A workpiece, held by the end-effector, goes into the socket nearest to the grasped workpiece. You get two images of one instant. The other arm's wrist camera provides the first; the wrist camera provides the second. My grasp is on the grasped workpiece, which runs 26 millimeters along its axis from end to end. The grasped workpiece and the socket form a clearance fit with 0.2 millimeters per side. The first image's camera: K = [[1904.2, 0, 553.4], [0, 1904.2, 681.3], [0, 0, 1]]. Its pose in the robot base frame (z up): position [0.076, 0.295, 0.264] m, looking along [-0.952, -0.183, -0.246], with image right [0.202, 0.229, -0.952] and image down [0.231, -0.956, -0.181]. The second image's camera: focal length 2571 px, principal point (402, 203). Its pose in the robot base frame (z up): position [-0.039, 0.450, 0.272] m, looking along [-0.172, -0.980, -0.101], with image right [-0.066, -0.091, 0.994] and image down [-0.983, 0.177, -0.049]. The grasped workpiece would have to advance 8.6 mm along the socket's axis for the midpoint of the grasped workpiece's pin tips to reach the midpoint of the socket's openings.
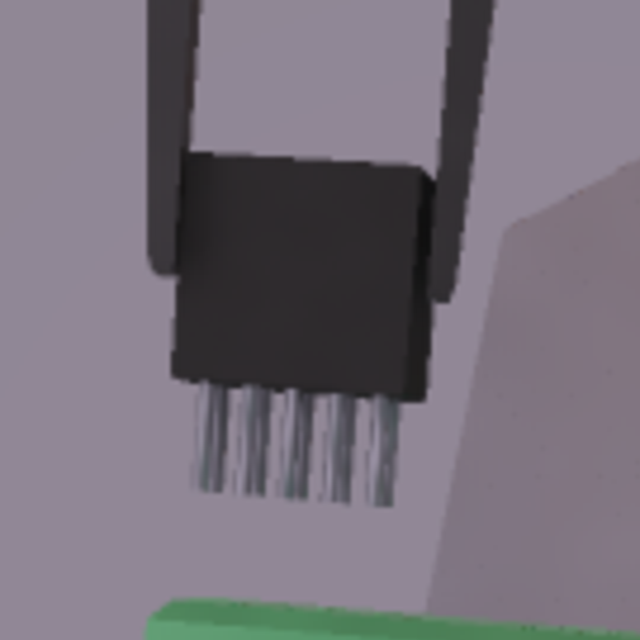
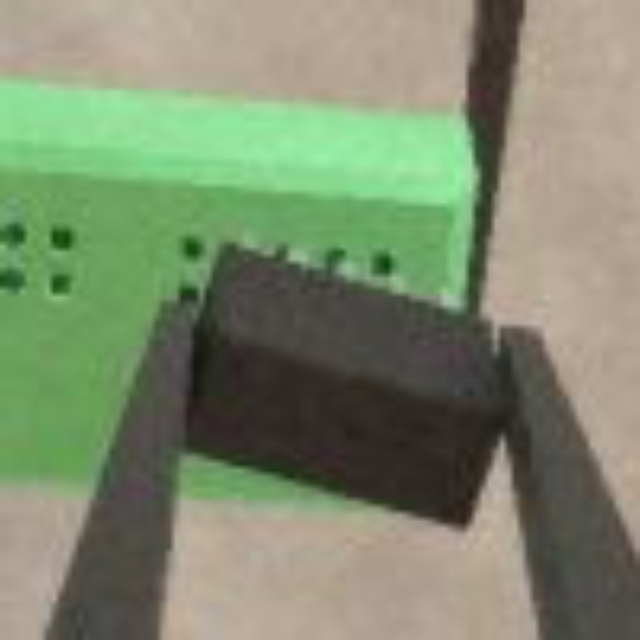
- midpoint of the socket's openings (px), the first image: (330, 610)
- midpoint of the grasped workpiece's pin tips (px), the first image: (292, 499)
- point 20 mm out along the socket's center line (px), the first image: (349, 361)
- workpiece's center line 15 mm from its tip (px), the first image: (306, 307)
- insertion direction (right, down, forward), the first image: [-0.08, 1.00, 0.05]
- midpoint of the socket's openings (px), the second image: (284, 280)
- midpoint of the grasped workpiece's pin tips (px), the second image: (336, 292)
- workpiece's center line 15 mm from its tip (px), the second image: (339, 369)
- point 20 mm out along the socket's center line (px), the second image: (282, 391)
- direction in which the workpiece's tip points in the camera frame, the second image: [-0.04, -0.30, 0.95]
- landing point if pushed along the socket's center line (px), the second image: (335, 248)
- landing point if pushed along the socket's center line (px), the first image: (284, 607)

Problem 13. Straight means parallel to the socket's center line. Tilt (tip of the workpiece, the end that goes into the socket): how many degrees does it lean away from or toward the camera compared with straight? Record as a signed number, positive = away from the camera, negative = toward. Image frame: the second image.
2°

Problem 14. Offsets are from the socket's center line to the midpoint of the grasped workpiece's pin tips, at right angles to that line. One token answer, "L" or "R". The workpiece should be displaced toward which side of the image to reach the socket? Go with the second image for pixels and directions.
L

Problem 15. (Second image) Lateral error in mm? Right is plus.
3.7 mm

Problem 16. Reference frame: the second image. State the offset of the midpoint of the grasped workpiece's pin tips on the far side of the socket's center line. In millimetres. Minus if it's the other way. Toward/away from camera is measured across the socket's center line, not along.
-2.5

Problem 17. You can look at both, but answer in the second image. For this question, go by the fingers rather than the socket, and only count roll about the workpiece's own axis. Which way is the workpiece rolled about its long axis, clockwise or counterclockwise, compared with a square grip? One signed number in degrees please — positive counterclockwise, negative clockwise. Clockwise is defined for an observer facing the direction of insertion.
-12

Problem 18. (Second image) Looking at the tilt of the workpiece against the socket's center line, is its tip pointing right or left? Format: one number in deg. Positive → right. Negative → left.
0

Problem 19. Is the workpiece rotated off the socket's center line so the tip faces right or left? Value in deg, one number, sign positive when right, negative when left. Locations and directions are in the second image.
0

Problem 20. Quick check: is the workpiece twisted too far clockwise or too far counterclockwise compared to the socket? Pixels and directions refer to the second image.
clockwise

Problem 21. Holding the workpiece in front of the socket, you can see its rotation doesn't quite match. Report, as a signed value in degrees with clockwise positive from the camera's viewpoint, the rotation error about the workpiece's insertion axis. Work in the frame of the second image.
+12 degrees

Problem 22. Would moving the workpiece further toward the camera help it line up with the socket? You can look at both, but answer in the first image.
No

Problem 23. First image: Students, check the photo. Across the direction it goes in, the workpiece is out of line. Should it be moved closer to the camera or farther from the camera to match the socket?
Farther
